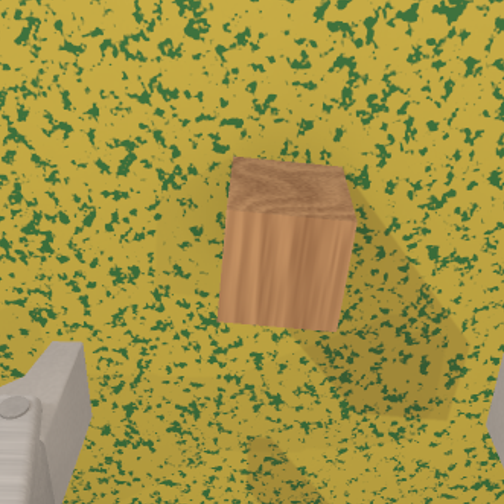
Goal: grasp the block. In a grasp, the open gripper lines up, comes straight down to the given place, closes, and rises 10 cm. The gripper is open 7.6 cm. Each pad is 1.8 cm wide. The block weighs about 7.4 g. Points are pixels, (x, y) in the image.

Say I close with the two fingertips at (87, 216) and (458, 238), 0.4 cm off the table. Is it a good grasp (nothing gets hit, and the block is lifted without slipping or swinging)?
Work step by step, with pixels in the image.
Way in: clear.
The fingers overlap it by 2.1 cm from their tips.
Width at the pads: 2.2 cm
Once gripped, the pads press on it about 5° from head-on.
Weight: about 7.4 g
Center of mass: (282, 240), 0.2 cm horizontally from the middle of where it's gripped
The pads can hold that.
Answer: Yes
